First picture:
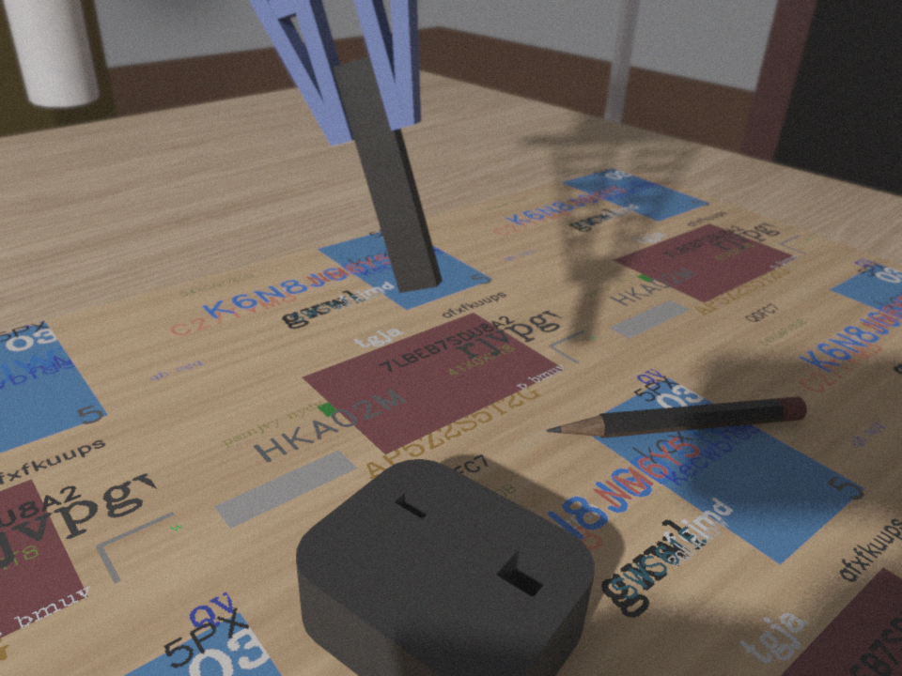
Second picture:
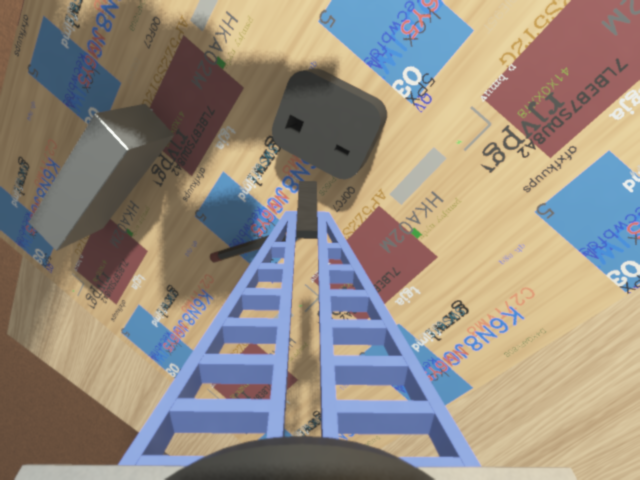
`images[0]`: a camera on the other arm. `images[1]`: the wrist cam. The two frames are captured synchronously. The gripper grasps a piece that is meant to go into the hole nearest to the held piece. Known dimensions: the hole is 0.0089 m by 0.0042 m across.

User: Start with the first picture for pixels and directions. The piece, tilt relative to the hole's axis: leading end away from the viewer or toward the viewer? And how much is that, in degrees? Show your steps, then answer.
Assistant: If it were straight, the piece would be seen about 62° from end-on
It's seen about 76° from end-on
Its rear end leans 76 - 62 = 14° away from the viewer, so its leading end points toward the viewer
Answer: toward, 14°

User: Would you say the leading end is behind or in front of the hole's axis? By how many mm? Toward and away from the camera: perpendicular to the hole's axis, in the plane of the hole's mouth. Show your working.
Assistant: The first picture: leading end at (421, 287), hole at (413, 505)
The second picture: leading end at (307, 184), hole at (341, 150)
Let g be the gap along the axis, d the offset away from the first picture's camera, and s the offset to the right in the first picture
s ≈ 0.8 mm
In the first picture it looks 44.1 mm out along the axis: 0.71 g + 0.7 d = 44.1
In the second picture it looks 2.5 mm across the axis (down is positive): 0.9 d - 0.43 s = 2.5
Solving: g = 59.0 mm, d = 3.2 mm
Answer: behind, 3.2 mm

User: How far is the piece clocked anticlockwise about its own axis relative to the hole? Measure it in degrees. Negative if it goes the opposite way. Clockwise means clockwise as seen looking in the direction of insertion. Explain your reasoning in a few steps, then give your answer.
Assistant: Across its leading end, its midline runs from (402, 290) to (439, 284)
Matched to the hole, that would run from (406, 287) to (436, 286)
So it's rolled about 20° anticlockwise
Answer: 20

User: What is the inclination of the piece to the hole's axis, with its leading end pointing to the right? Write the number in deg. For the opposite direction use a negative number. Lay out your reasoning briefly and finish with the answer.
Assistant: Leading end at (421, 287)
30 mm back along its center line: (379, 142)
If it were straight, that would be at (423, 143)
The difference has a component of 45.0 px to the left
At about 5.29 px/mm, that's 45.0 / 5.29 = 8.5 mm
Its rear end leans asin(8.5 / 30) = 16° that way, so its leading end points to the right
Answer: 16
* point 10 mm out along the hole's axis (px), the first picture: (413, 474)
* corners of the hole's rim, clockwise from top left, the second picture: (336, 144), (350, 151), (347, 157), (333, 150)
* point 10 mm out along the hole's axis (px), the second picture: (337, 154)
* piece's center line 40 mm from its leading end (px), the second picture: (306, 227)
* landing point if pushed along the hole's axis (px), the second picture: (341, 156)
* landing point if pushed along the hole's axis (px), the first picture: (416, 496)
